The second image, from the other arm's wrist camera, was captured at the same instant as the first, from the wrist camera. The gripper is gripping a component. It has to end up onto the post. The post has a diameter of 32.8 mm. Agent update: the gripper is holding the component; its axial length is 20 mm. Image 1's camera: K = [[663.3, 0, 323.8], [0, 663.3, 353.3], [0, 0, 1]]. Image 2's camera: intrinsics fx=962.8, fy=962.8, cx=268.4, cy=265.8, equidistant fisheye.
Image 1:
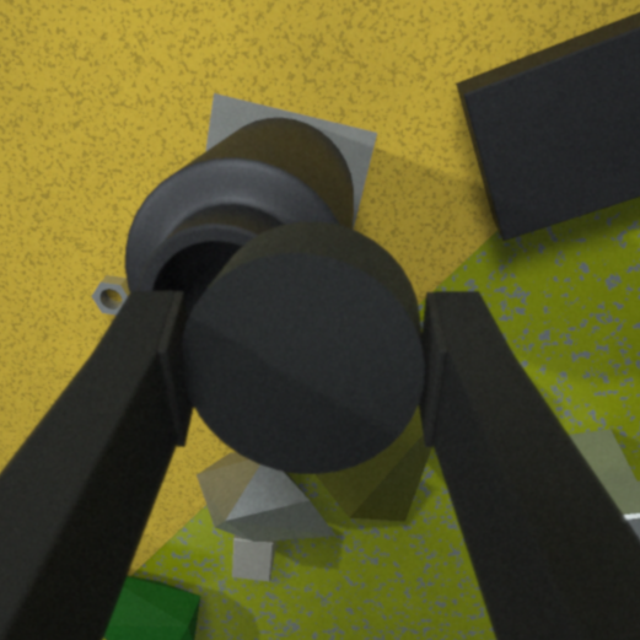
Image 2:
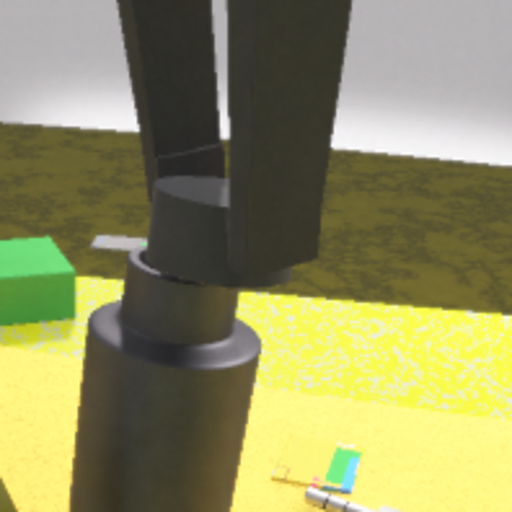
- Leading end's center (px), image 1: (314, 324)
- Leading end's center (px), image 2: (218, 266)
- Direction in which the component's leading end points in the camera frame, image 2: [-0.14, 0.96, 0.26]
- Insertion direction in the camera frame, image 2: [-0.17, 0.94, 0.30]

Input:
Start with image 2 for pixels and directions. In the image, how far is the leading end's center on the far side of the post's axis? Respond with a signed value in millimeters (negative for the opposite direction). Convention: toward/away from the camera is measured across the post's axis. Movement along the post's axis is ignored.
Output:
-16.2

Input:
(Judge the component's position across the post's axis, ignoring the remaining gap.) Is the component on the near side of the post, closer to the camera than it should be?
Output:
Yes
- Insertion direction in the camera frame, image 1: [0.04, -0.42, 0.91]
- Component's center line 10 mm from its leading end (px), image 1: (308, 346)

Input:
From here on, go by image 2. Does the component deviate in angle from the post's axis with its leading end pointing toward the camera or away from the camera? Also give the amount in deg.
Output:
3° toward

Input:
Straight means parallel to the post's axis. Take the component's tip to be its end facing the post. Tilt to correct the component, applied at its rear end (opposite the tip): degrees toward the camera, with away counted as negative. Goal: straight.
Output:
3°

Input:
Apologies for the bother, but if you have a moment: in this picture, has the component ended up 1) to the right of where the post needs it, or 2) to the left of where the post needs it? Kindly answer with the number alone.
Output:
1

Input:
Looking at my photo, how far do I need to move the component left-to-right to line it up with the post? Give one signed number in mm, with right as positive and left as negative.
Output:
-8.9 mm

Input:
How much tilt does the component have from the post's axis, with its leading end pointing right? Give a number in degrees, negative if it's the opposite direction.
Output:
2
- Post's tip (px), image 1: (220, 309)
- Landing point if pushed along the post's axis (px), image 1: (316, 313)
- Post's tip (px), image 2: (185, 262)
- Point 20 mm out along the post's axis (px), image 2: (196, 193)
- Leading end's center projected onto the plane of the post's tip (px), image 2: (215, 286)
